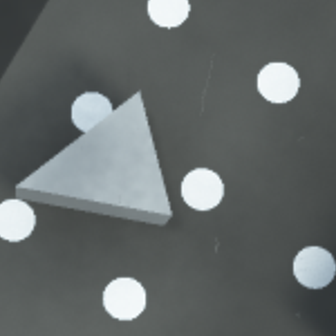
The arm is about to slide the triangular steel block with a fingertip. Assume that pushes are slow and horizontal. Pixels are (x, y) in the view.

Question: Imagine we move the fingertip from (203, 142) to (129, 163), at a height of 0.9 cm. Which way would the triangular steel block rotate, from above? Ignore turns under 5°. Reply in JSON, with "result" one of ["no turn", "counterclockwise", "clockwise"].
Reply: {"result": "no turn"}
